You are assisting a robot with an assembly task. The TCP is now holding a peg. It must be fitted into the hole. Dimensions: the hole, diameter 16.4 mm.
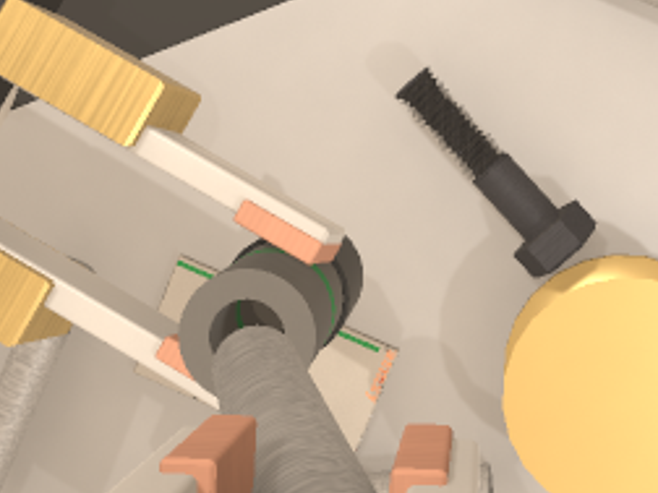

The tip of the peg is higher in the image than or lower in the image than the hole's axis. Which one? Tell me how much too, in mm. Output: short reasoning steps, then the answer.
Leading end at (255, 367), hole at (247, 336)
Gap along the axis ≈ 27.6 mm
Pushed straight in, it lands at (282, 334)
Its miss has a component of 2.1 px toward the top of the picture
Scale that way ≈ 4.6 px/mm
Offset = 2.1 / 4.6 = 0.5 mm
Answer: 0.5 mm higher
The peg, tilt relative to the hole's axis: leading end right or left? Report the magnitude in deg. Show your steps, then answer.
Leading end at (255, 367)
50 mm back along its center line: (287, 450)
If it were straight, that would be at (181, 455)
The difference has a component of 102.2 px right
At about 6.93 px/mm, that's 102.2 / 6.93 = 14.7 mm
Its rear end leans asin(14.7 / 50) = 17° that way, so its leading end points left
Answer: 17° left
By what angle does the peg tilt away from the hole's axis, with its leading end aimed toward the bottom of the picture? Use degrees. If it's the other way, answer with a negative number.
0
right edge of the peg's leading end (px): (298, 364)
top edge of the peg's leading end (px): (255, 325)
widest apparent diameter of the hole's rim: 76 px
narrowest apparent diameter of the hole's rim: 74 px
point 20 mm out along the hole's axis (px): (224, 359)
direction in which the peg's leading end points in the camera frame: [-0.30, -0.06, 0.95]
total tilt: 17°
